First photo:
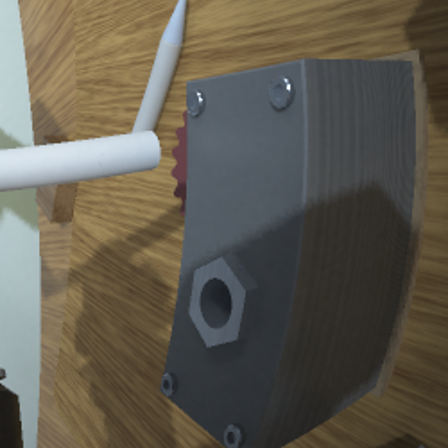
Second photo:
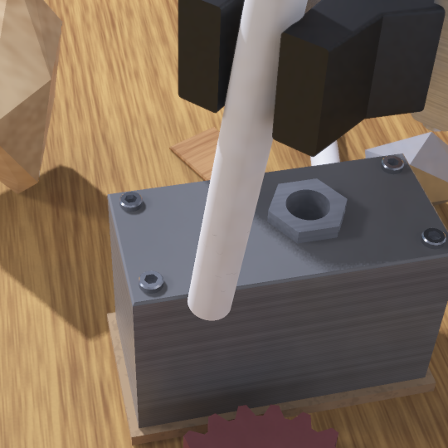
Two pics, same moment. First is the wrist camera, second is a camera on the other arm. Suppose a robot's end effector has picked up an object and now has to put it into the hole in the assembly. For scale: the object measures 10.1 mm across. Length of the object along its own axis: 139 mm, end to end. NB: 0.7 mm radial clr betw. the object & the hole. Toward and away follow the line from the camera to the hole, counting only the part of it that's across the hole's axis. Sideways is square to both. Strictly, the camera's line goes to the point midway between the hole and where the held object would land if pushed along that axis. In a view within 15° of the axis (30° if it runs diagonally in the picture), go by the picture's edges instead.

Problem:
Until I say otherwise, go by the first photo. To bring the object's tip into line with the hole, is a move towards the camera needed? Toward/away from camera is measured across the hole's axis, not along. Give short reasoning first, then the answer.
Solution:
The first photo: leading end at [151, 149], hole at [215, 303]
The second photo: leading end at [209, 302], hole at [308, 204]
Let g be the gap along the axis, d the offset away from the first photo's camera, and s the offset downward in the first photo
s ≈ -38.6 mm
In the first photo it looks 8.2 mm out along the axis: 0.78 g + 0.62 d + 0.14 s = 8.2
In the second photo it looks -25.0 mm out along the axis: 0.73 g - 0.55 d + 0.41 s = -25.0
Solving: g = 2.0 mm, d = 19.4 mm
Final answer: yes
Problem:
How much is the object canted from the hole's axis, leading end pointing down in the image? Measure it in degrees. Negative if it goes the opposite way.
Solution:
-4
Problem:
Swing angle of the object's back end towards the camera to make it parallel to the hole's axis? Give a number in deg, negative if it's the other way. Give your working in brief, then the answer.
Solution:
Leading end at [151, 149]
30 mm back along its center line: [42, 166]
If it were straight, that would be at [45, 155]
The difference has a component of 5.3 px away from the camera
At about 1.58 px/mm, that's 5.3 / 1.58 = 3.4 mm
Its back end leans asin(3.4 / 30) = 7° that way, so its leading end points towards the camera
Final answer: 7
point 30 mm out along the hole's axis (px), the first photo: [95, 330]
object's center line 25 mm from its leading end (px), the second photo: [225, 231]
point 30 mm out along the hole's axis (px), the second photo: [320, 111]
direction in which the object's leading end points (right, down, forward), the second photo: [-0.11, 0.67, 0.74]
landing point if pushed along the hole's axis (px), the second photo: [209, 307]
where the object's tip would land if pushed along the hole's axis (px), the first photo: [157, 149]
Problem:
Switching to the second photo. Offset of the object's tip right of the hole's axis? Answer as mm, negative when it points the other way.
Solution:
-21.6
